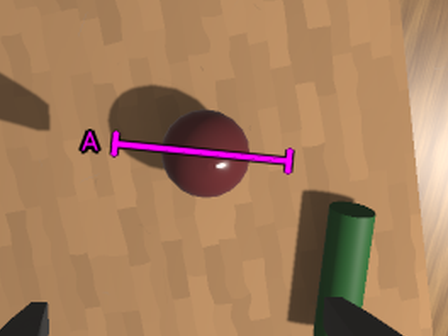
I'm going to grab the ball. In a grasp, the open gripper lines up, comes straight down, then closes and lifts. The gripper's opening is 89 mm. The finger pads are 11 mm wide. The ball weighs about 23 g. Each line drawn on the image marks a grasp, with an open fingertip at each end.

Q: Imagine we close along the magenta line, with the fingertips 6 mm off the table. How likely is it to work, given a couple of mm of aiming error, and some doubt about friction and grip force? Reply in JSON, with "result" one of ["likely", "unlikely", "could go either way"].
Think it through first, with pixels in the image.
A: Open fingertips: [115, 143] and [288, 161]
Way in: clear.
The fingers overlap it by 36 mm from their tips.
Width at the pads: 41 mm
Once gripped, the pads press on it head-on.
Weight: about 23 g
Center of mass: [205, 153], 4 mm horizontally from the middle of where it's gripped
The pads can hold that.
Answer: {"result": "likely"}
